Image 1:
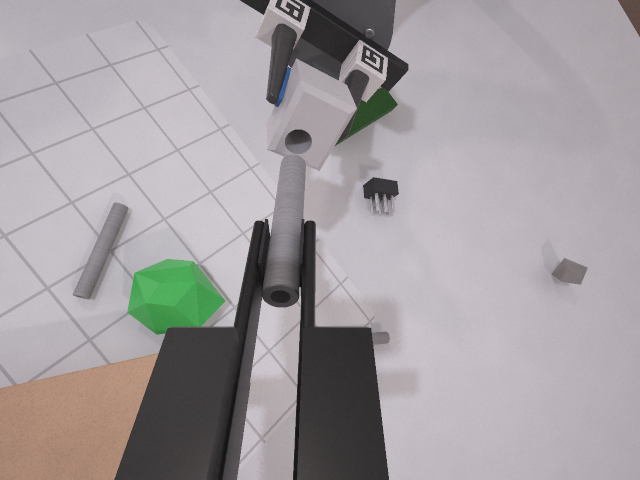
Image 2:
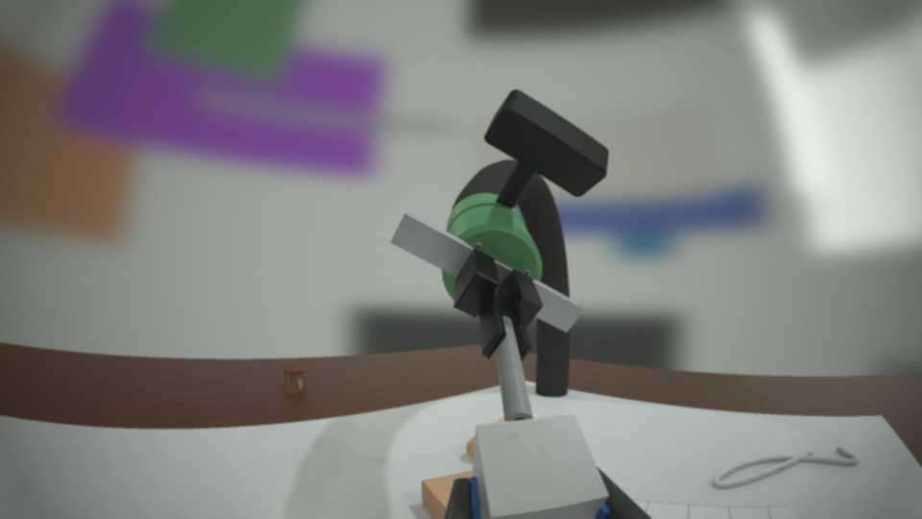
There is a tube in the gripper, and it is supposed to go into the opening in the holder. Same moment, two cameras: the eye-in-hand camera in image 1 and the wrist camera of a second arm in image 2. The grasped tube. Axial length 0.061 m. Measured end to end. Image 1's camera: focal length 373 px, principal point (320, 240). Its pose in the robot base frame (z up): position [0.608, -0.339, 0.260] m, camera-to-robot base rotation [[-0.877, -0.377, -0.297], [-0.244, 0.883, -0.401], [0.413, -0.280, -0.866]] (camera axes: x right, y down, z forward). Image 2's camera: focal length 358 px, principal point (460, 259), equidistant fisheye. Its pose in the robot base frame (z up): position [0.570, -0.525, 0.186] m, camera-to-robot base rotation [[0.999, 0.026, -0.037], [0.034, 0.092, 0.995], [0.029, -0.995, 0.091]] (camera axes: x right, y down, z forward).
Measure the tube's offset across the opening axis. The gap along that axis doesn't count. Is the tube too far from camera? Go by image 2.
Yes
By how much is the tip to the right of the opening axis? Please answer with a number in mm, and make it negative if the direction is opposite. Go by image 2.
1.6
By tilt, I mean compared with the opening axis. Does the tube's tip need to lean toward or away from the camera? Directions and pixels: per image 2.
It needs to lean away from the camera.
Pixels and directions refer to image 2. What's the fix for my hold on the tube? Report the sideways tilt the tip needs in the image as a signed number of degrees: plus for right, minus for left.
4°
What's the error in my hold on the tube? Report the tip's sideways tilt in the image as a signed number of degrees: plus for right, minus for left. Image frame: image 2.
-4°
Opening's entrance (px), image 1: (298, 142)
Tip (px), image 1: (293, 165)
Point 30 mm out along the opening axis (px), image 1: (304, 185)
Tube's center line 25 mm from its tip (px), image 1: (289, 207)
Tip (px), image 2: (519, 422)
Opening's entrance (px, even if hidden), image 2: (524, 460)
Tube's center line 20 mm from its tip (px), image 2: (512, 382)
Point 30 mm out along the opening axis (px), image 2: (505, 389)
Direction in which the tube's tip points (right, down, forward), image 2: [0.00, 0.36, -0.93]
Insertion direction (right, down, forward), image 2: [0.09, 0.41, -0.91]
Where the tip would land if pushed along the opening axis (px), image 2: (530, 463)
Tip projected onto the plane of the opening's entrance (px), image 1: (291, 144)
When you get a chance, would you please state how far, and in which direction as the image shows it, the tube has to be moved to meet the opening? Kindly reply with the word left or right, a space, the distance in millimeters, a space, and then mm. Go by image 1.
right 3.0 mm
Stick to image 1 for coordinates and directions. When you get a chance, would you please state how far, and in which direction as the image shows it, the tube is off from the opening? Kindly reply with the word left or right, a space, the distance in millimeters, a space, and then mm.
left 3.0 mm
